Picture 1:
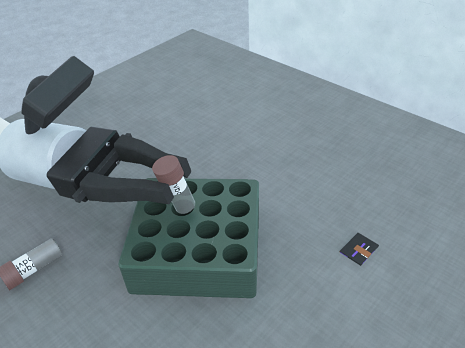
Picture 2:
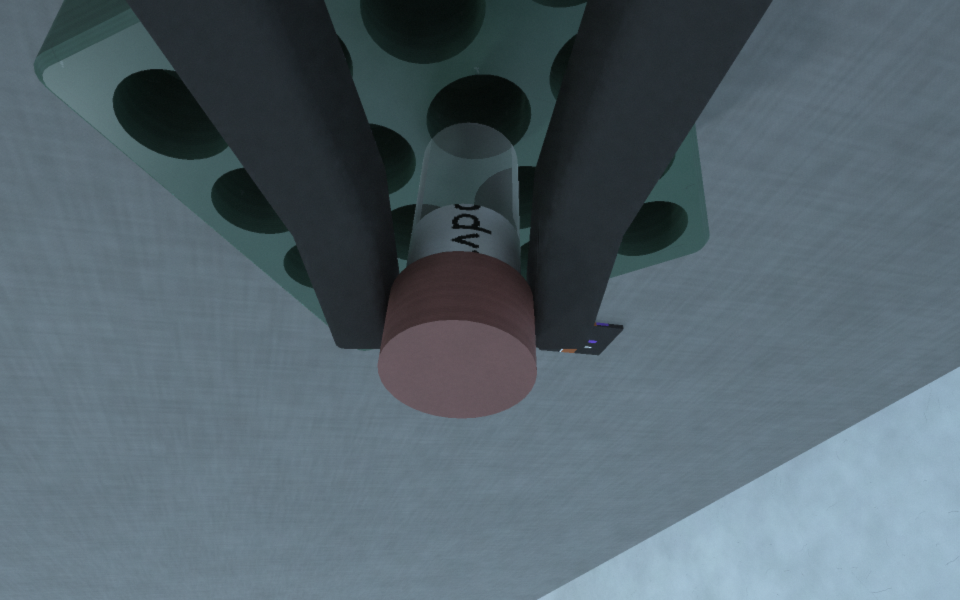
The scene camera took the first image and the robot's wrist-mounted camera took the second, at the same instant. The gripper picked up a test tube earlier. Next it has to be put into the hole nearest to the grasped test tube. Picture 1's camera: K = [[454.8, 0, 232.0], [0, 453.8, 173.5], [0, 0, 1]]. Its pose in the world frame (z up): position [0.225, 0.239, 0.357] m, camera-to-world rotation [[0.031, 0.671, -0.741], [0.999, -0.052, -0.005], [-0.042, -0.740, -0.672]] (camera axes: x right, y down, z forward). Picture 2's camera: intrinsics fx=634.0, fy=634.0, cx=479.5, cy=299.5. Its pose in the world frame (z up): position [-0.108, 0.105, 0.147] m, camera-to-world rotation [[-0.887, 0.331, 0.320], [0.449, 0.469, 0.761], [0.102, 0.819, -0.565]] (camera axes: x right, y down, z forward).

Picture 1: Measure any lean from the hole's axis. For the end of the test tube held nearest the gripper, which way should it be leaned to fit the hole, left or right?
right
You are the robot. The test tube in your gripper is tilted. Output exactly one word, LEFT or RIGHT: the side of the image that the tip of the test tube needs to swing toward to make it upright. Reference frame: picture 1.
LEFT
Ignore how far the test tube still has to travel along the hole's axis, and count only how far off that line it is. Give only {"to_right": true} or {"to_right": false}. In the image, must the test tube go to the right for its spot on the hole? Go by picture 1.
{"to_right": false}
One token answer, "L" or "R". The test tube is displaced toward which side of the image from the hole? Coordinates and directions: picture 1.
R
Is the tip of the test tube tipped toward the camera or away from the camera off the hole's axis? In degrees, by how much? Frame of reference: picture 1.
0 degrees
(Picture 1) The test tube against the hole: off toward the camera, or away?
toward the camera
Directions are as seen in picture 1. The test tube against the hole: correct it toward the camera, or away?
away
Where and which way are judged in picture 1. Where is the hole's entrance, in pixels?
(182, 207)
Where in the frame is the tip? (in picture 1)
(185, 206)
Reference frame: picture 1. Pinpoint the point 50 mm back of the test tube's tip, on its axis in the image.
(167, 169)
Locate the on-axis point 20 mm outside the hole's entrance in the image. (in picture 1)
(180, 192)
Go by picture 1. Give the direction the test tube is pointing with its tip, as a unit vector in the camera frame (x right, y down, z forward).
[0.25, 0.69, 0.68]
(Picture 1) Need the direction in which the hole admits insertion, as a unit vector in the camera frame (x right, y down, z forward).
[0.04, 0.74, 0.67]
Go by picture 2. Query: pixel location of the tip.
(470, 162)
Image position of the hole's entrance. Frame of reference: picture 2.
(479, 119)
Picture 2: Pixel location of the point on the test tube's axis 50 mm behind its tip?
(459, 344)
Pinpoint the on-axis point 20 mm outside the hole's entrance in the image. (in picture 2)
(489, 188)
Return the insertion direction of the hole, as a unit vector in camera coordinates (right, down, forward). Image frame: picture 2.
[-0.10, -0.82, 0.56]
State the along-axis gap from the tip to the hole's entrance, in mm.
6.5 mm
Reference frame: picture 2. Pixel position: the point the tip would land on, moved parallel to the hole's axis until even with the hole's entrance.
(467, 141)
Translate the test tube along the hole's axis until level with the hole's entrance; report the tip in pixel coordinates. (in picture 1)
(186, 210)
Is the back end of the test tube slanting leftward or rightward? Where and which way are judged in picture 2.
It slants leftward.
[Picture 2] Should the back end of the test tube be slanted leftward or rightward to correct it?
It should be slanted rightward.
